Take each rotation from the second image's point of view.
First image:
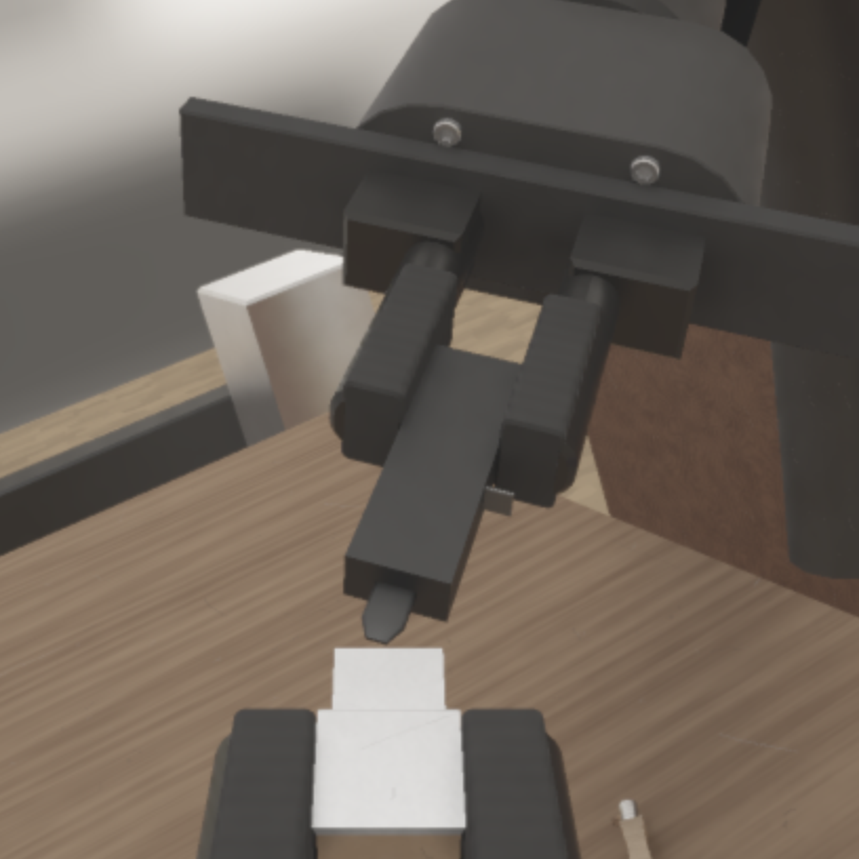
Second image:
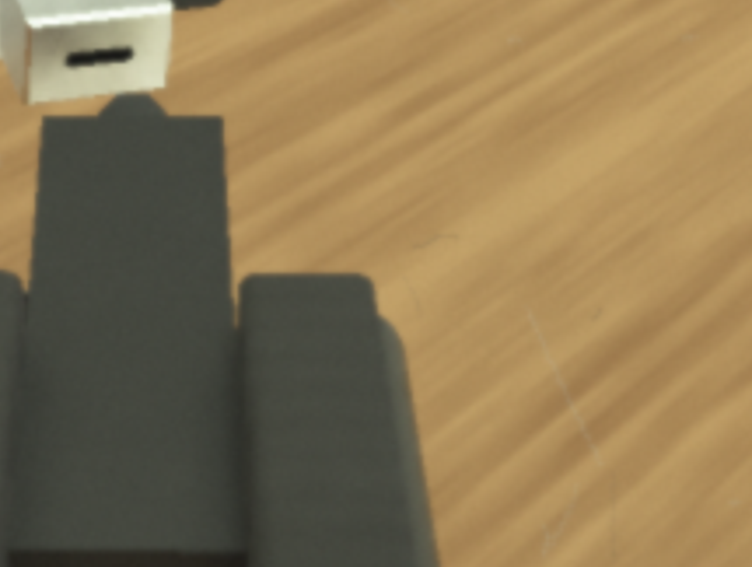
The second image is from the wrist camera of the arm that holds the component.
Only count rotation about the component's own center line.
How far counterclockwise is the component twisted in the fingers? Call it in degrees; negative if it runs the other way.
0
